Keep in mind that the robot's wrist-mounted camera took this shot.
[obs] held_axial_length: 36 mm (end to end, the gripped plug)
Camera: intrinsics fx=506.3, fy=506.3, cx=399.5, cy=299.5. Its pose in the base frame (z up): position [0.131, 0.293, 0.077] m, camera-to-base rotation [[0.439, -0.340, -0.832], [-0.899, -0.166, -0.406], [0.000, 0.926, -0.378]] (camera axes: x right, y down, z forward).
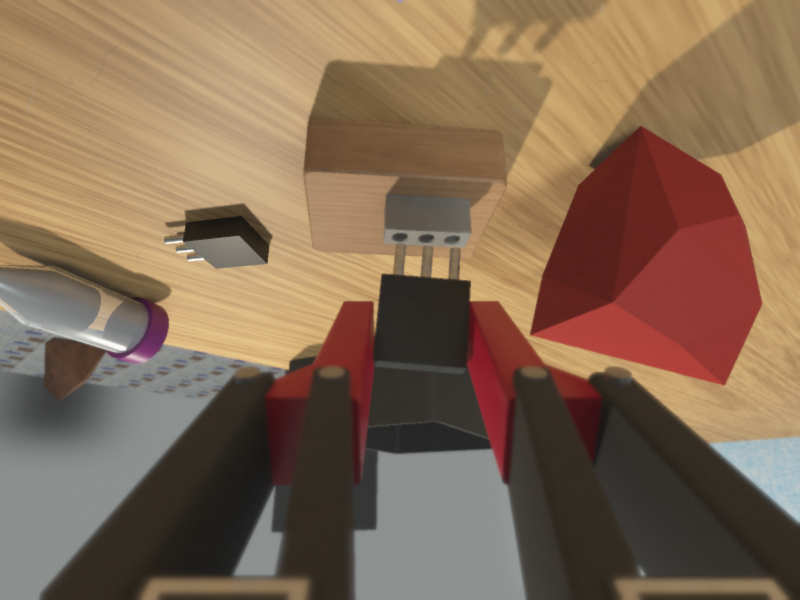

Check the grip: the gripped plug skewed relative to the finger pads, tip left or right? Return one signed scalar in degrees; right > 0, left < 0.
5

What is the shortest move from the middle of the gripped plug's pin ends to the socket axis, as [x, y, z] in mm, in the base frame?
[-2.4, -1.0, 0.0]

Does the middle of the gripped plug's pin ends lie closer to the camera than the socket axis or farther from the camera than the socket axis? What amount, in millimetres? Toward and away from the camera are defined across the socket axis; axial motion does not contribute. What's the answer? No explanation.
Closer, 3 mm

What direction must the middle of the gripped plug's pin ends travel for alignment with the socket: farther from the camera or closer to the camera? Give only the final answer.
Farther

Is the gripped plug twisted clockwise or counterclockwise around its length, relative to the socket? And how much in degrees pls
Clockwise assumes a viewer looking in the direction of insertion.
Counterclockwise, 6°

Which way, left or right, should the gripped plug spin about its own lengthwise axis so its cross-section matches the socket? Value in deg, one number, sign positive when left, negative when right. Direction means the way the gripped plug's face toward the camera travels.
-6

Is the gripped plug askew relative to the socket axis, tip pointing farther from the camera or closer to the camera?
Closer

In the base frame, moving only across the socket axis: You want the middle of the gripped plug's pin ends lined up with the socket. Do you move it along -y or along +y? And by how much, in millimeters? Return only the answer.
-y, 1 mm

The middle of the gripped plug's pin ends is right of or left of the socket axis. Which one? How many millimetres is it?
0 mm

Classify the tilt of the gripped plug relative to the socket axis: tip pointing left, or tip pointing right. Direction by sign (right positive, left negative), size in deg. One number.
5

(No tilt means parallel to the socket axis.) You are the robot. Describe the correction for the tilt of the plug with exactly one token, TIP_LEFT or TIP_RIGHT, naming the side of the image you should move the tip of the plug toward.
TIP_LEFT

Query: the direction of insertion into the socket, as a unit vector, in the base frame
[0.00, 0.00, -1.00]

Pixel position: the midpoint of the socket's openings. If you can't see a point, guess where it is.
(426, 238)

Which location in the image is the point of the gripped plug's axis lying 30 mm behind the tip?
(420, 347)

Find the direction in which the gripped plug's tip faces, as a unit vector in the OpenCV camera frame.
[0.09, -0.94, 0.32]

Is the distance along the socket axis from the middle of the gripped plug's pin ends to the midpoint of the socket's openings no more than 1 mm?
No

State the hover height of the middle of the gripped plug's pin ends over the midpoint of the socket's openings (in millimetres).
4 mm

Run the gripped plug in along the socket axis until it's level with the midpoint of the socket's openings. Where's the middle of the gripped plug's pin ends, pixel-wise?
(427, 234)

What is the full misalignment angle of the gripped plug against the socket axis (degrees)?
6°
